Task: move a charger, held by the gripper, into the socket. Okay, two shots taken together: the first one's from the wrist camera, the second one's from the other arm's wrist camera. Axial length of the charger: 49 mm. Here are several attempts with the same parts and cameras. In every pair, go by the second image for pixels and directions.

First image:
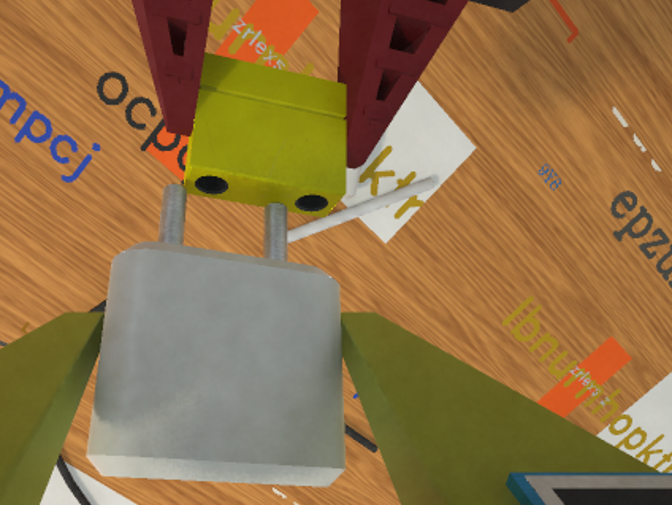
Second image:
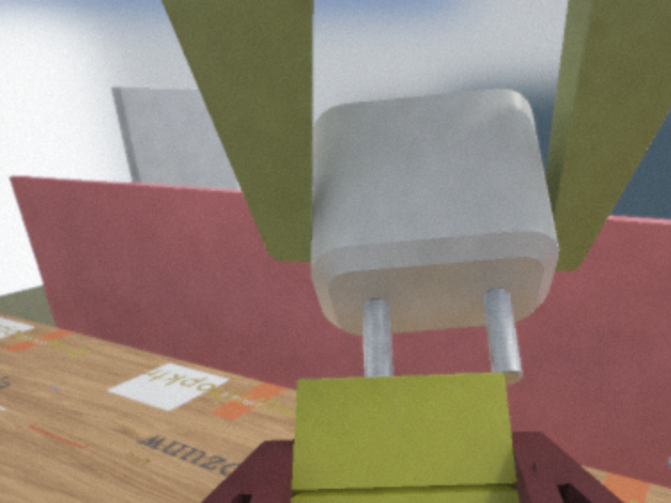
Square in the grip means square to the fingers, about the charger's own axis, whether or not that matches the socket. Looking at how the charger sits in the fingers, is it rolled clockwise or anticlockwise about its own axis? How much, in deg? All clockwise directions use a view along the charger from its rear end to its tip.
Clockwise, 14°

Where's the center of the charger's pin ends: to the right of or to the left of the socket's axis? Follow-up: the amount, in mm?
Right, 6.3 mm

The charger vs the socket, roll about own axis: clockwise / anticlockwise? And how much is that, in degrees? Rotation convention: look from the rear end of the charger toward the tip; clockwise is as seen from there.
Clockwise, 3°

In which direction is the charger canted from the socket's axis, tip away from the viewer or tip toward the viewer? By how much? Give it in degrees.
Away, 1°

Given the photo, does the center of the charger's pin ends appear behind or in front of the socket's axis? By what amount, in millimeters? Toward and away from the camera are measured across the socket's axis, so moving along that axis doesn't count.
Behind, 1.6 mm
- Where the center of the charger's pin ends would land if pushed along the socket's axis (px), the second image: (444, 392)

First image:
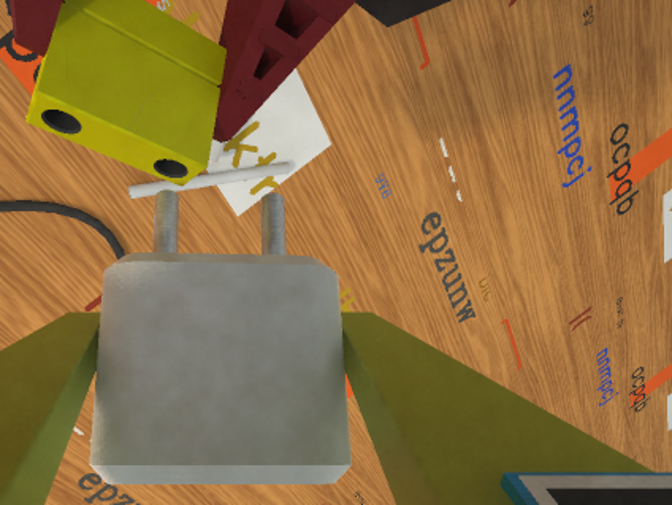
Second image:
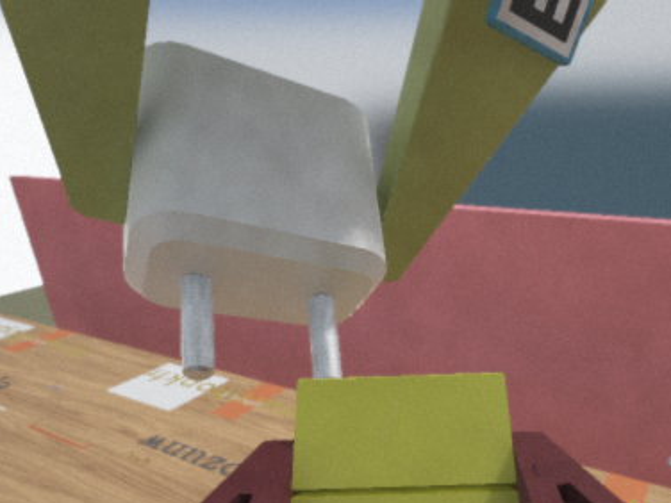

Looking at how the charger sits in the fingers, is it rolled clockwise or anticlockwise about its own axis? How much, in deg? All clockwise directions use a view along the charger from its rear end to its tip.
Clockwise, 3°

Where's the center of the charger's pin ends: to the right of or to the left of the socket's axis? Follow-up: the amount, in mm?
Left, 19.3 mm

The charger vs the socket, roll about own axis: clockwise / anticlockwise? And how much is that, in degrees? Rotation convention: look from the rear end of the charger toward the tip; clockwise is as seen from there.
Anticlockwise, 29°

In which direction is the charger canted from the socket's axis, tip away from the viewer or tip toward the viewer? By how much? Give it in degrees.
Away, 6°
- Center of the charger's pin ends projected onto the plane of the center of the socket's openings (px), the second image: (266, 391)
